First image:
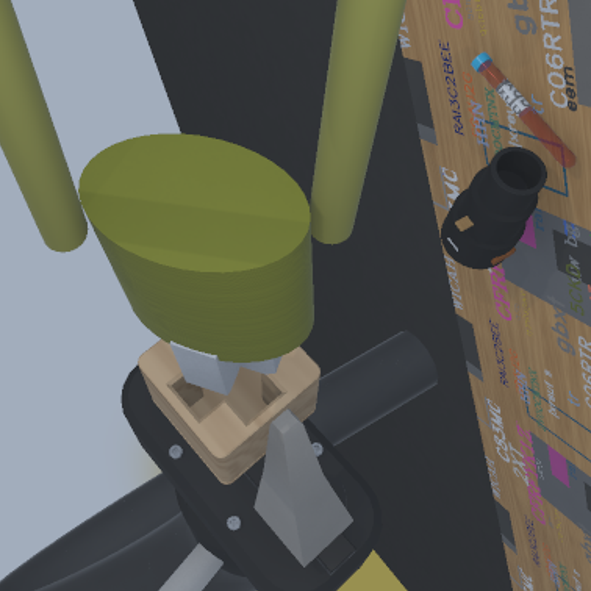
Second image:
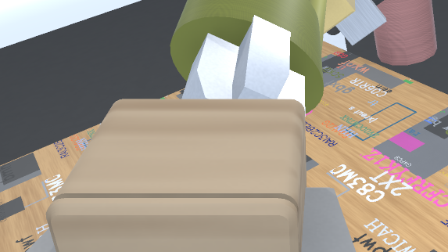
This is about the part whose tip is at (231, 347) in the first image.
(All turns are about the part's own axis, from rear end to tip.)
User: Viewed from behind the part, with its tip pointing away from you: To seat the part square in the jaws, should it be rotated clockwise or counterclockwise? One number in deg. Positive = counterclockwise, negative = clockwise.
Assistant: 23

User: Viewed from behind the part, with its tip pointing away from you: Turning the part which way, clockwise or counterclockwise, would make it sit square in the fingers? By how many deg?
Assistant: 23° counterclockwise

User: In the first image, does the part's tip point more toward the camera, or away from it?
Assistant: away
